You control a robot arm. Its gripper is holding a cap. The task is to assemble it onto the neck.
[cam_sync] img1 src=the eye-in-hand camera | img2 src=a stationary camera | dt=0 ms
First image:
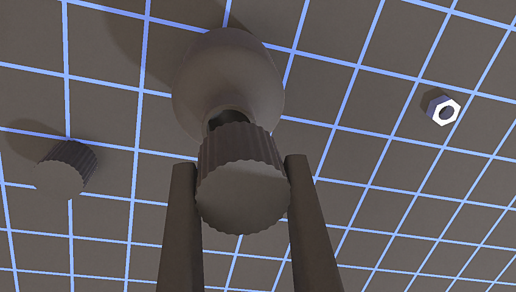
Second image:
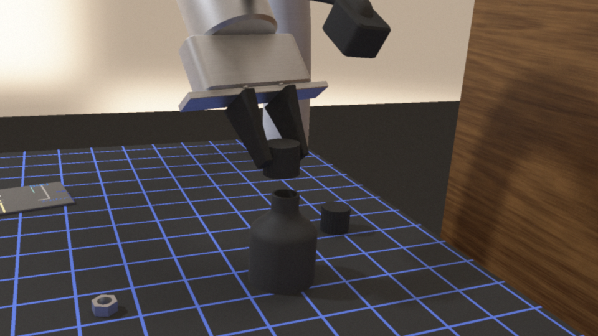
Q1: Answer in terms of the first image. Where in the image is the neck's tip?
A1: (229, 130)
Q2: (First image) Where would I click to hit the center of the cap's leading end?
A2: (238, 157)
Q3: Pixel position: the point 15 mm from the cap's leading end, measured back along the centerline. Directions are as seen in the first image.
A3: (241, 181)
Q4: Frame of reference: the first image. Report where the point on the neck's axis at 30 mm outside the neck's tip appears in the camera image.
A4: (230, 171)
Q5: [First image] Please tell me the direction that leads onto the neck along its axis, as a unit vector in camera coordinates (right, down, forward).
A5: [-0.08, -0.48, 0.87]
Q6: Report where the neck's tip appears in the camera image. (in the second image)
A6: (285, 193)
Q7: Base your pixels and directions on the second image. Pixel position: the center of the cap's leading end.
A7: (281, 173)
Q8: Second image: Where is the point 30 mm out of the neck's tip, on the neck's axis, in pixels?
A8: (287, 157)
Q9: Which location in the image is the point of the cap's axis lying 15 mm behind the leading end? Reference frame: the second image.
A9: (281, 155)
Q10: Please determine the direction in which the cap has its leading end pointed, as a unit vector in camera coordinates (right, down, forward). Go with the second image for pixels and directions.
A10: [-0.01, 0.95, 0.31]
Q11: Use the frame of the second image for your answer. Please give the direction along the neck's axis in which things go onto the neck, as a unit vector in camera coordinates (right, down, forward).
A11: [-0.06, 0.95, 0.31]
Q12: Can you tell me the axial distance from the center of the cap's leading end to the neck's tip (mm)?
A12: 16.4 mm
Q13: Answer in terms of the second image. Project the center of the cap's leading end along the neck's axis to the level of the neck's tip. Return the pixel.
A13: (280, 193)
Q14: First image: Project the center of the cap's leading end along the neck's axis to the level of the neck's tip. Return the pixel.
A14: (237, 136)
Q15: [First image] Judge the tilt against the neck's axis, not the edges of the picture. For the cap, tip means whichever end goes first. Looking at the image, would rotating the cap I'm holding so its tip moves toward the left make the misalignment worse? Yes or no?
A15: Yes
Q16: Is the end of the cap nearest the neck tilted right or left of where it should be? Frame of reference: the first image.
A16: left
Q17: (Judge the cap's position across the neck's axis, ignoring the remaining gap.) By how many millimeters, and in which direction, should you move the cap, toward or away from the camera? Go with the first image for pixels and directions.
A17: 2.8 mm toward the camera
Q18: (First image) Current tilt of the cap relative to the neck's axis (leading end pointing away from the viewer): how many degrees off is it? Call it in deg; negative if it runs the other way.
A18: -2
